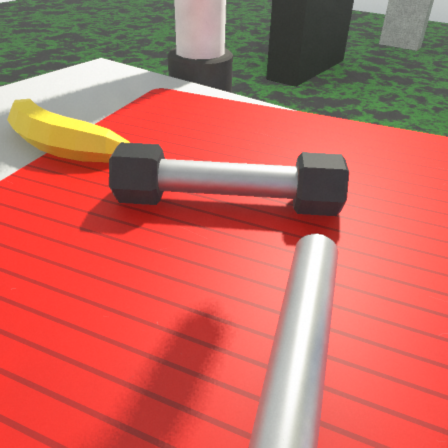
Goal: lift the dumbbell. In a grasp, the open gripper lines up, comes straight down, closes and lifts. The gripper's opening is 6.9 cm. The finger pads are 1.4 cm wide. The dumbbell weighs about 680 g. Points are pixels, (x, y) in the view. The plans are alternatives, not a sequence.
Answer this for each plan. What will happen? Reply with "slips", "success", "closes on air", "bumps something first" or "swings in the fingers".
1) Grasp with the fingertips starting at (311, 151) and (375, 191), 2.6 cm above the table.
slips
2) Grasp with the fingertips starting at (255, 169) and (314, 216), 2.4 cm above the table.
bumps something first
